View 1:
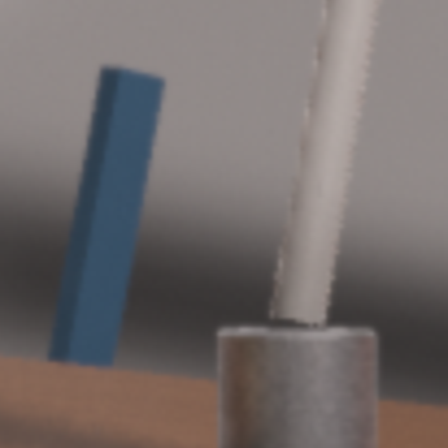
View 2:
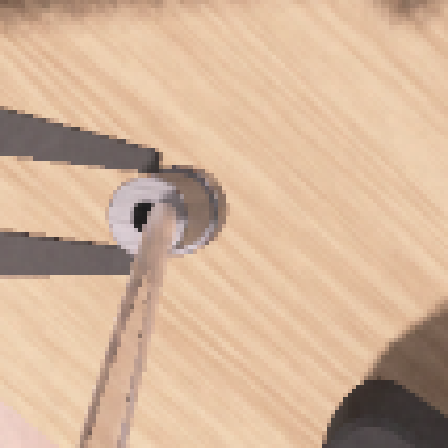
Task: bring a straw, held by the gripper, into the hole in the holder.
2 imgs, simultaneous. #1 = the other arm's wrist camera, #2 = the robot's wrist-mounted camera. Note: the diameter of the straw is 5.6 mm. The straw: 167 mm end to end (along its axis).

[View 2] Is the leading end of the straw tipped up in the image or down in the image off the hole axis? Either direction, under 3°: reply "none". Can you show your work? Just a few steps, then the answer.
Leading end at (163,216)
50 mm back along its center line: (146,280)
If it were straight, that would be at (108,230)
The difference has a component of 50.7 px down in the image
At about 6.18 px/mm, that's 50.7 / 6.18 = 8.2 mm
Its back end leans asin(8.2 / 50) = 9° that way, so its leading end points up in the image
=> Up
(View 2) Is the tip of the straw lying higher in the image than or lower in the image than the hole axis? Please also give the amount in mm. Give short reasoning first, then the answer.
Leading end at (163,216), hole at (147,217)
Gap along the axis ≈ 0.7 mm
Pushed straight in, it lands at (163,216)
Its miss has a component of 1.0 px up in the image
Scale that way ≈ 5.2 px/mm
Offset = 1.0 / 5.2 = 0.2 mm
=> 0.2 mm higher
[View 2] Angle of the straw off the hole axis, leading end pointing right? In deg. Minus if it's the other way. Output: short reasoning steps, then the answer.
Leading end at (163,216)
50 mm back along its center line: (146,280)
If it were straight, that would be at (108,230)
The difference has a component of 35.2 px right
At about 6.06 px/mm, that's 35.2 / 6.06 = 5.8 mm
Its back end leans asin(5.8 / 50) = 7° that way, so its leading end points left
=> -7
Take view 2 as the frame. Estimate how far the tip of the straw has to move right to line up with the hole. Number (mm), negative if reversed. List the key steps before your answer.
Leading end at (163,216), hole at (147,217)
Gap along the axis ≈ 0.7 mm
Pushed straight in, it lands at (163,216)
Its miss has a component of 16.2 px right
Scale that way ≈ 5.07 px/mm
Offset = 16.2 / 5.07 = 3.2 mm
=> -3.2
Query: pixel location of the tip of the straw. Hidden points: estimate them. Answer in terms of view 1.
(296,322)
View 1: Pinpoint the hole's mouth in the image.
(296,330)
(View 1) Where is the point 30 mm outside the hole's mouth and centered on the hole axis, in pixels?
(295,36)
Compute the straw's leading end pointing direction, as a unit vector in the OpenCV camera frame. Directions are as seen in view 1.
[-0.16, 0.99, -0.05]
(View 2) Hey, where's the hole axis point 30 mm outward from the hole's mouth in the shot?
(115,224)
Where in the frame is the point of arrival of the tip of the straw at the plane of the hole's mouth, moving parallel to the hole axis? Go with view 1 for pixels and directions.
(296,329)
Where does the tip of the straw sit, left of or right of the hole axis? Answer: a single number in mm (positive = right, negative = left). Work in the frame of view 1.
0.0
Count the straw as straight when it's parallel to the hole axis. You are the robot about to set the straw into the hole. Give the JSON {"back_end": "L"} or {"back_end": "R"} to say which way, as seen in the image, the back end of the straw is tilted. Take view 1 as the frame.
{"back_end": "R"}
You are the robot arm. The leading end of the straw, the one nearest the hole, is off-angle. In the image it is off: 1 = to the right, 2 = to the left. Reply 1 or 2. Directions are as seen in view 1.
2
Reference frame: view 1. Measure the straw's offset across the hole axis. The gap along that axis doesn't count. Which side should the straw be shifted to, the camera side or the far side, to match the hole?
The camera side, 3.2 mm.
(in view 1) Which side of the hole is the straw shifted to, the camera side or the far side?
The far side, 3.2 mm.
